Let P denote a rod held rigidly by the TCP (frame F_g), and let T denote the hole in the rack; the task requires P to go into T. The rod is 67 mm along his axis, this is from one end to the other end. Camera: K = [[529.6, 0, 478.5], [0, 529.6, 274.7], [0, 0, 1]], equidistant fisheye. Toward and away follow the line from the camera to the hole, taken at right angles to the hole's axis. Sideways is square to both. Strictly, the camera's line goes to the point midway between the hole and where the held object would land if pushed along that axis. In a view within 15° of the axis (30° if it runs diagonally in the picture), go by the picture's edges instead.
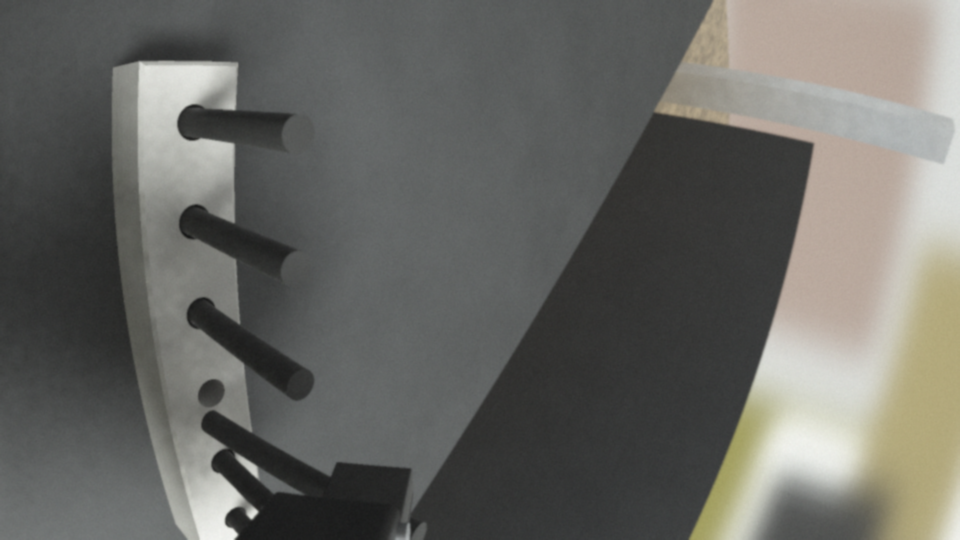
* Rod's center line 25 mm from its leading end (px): (273, 460)
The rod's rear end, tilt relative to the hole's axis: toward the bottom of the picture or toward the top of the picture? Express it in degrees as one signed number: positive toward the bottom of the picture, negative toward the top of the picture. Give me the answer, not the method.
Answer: -9
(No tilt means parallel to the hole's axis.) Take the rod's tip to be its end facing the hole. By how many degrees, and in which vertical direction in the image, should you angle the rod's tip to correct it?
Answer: 9° up
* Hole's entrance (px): (211, 393)
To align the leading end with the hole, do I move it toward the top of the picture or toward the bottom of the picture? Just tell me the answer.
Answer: Up
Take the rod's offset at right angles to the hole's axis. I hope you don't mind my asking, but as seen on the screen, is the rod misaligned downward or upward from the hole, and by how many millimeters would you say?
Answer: Downward, 6.0 mm
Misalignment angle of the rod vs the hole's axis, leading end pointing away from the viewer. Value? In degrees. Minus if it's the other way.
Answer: -6
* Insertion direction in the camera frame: [-0.80, -0.26, 0.54]
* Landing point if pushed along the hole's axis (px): (202, 414)
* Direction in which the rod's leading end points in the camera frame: [-0.89, -0.23, 0.38]
